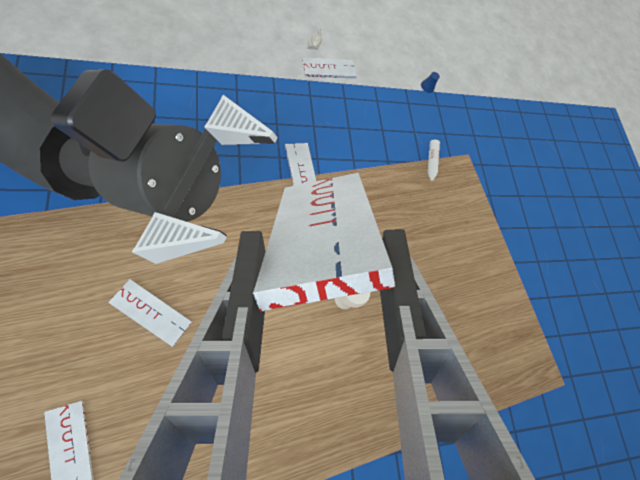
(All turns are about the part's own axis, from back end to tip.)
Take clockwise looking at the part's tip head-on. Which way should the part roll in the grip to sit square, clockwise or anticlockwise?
Anticlockwise

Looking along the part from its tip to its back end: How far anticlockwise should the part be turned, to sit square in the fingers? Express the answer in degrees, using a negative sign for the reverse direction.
11

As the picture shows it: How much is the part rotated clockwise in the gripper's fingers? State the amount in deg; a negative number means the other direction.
-11

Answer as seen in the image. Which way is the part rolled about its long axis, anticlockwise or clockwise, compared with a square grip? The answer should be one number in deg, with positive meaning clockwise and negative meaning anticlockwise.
-11
